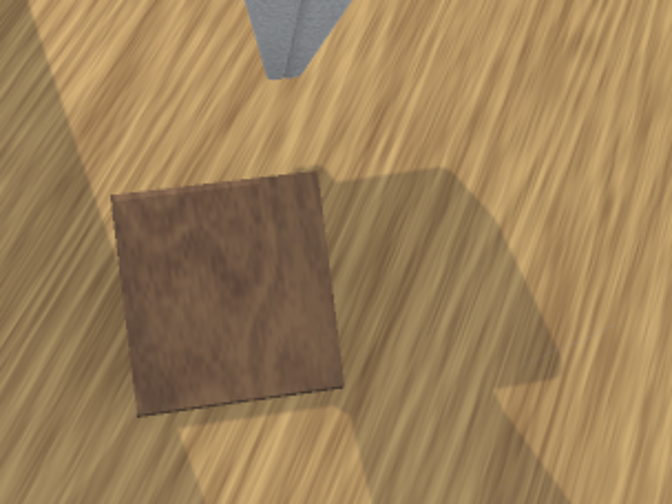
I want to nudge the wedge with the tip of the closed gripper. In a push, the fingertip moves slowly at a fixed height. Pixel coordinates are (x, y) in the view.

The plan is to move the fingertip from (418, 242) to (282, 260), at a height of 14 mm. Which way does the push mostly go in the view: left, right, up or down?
left

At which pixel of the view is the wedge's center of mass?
(223, 274)

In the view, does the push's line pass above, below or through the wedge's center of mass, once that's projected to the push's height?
Through it

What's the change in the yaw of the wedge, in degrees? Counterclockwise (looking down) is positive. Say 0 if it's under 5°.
0
